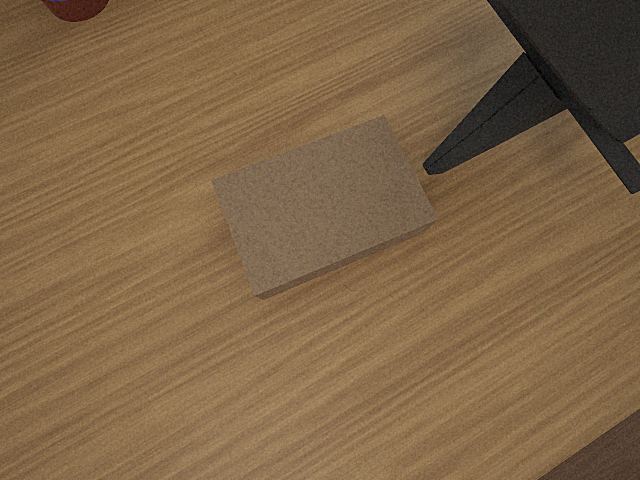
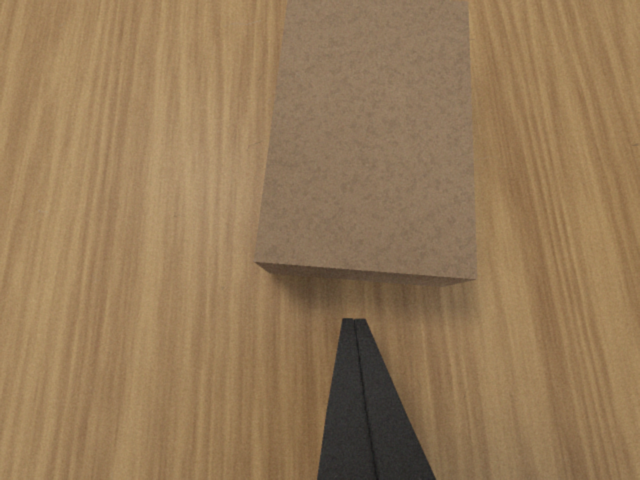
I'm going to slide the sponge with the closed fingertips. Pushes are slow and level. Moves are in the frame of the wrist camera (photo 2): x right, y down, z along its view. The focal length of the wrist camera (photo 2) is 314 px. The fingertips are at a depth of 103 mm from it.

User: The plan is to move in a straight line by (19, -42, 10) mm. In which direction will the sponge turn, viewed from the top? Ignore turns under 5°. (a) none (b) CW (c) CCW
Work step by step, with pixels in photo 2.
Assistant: The push goes from (352, 335) to (401, 208).
In photo 2, it goes mostly up.
The center of mass is at (366, 141). Projected to the push's height, it's at (363, 151).
The push's line passes right of the center of mass.
Pushing up, right of the center of mass, turns it counterclockwise.
Answer: c
